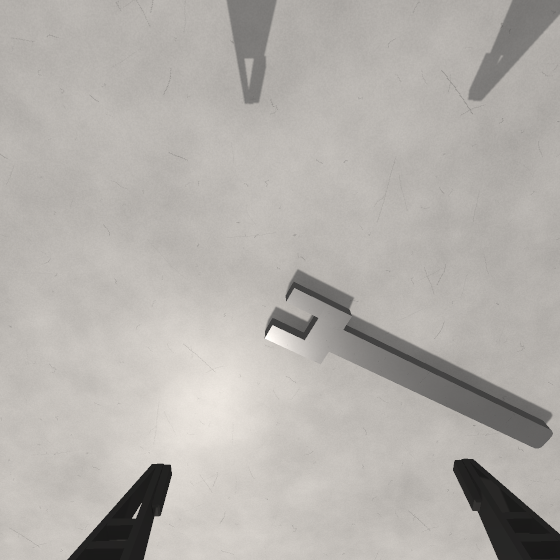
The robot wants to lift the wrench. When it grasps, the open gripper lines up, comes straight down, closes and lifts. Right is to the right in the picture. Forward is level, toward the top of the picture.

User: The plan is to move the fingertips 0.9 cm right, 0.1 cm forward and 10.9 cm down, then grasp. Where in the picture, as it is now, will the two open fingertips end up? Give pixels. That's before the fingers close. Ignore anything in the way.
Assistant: (231, 314) and (395, 311)

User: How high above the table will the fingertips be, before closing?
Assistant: 1.4 cm

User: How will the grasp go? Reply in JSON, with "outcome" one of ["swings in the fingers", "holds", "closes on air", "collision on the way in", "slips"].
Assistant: {"outcome": "closes on air"}

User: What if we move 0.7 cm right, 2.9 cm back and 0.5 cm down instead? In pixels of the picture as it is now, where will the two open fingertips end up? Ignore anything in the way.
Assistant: (203, 522) and (457, 518)

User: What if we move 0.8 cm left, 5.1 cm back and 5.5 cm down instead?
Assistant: (189, 465) and (377, 462)

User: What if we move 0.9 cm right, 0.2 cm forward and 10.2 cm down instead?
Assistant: (230, 318) and (399, 315)

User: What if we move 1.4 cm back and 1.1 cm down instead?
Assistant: (182, 475) and (435, 471)

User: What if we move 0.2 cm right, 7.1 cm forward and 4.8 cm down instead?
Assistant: (189, 210) and (437, 207)

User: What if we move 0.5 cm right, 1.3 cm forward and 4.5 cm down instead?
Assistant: (204, 358) and (428, 355)

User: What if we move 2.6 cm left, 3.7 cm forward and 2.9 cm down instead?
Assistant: (105, 321) and (363, 317)

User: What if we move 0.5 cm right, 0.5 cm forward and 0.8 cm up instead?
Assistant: (181, 475) and (481, 470)
